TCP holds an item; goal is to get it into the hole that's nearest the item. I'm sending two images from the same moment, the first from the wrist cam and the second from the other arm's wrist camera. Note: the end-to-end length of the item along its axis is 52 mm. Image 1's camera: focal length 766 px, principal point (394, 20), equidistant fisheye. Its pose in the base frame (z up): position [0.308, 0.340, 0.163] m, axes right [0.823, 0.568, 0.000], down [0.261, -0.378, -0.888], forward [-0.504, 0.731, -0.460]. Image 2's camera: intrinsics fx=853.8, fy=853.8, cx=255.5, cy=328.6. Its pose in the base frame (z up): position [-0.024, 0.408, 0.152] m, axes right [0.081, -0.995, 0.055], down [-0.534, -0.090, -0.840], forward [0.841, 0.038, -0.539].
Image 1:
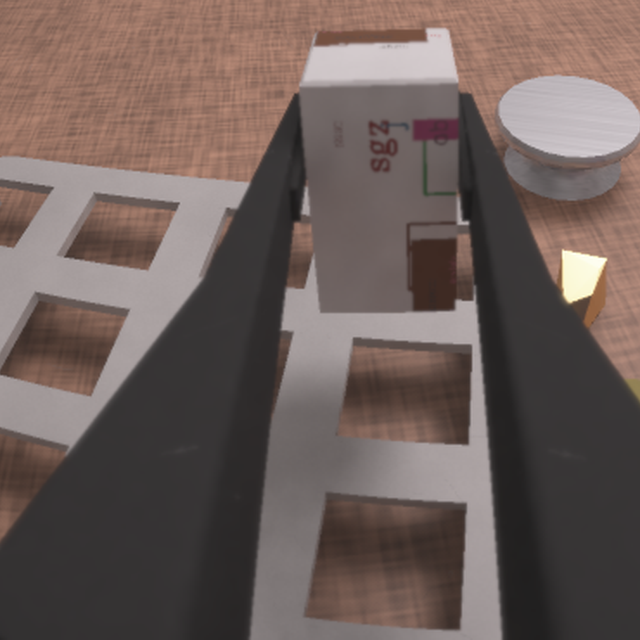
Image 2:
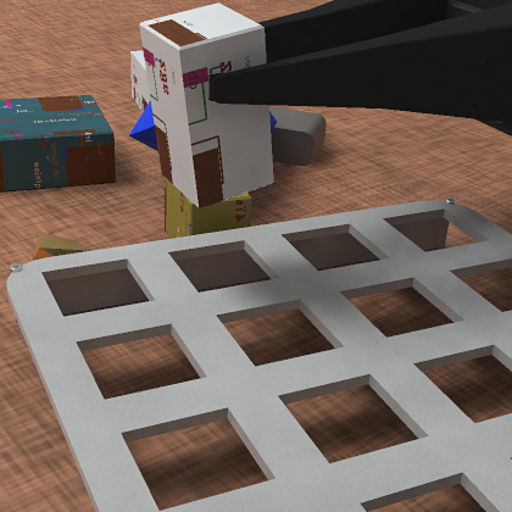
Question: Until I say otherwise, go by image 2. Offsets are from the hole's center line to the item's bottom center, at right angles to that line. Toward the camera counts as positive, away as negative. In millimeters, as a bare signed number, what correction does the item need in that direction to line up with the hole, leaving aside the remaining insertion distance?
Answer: -7

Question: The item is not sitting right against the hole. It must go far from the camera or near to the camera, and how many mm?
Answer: Far from the camera, by 7 mm.

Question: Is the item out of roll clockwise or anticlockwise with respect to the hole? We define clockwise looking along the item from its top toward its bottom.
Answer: Anticlockwise

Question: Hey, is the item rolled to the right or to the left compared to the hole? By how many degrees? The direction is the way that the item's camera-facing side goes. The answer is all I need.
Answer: Right, 5 deg

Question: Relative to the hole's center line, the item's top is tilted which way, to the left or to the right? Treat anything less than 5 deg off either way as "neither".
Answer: Left

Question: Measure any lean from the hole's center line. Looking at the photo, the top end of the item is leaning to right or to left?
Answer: left

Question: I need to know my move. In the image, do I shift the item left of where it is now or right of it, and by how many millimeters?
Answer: Right of it, 3 mm

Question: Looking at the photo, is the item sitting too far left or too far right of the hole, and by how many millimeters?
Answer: Too far left, 3 mm

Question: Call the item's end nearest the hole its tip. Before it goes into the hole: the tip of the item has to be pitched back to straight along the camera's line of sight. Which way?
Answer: Toward the lens

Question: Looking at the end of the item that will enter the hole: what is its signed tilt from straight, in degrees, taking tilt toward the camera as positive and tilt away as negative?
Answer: -6°
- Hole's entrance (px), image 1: (407, 389)
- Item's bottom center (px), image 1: (388, 274)
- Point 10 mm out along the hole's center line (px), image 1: (408, 365)
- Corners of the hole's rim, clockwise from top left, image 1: (352, 337), (472, 344), (469, 445), (335, 435)
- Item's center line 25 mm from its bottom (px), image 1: (384, 177)
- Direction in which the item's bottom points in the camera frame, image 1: [0.03, 0.95, 0.31]
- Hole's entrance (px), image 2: (222, 264)
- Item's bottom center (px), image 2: (217, 180)
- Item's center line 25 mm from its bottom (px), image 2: (209, 109)
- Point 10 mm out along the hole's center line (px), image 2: (223, 240)
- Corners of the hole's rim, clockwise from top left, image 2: (167, 252), (244, 240), (279, 277), (198, 292)
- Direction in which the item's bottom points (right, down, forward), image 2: [0.07, 0.78, 0.62]
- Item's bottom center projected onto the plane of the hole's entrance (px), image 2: (214, 273)
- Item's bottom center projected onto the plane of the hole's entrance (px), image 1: (389, 370)
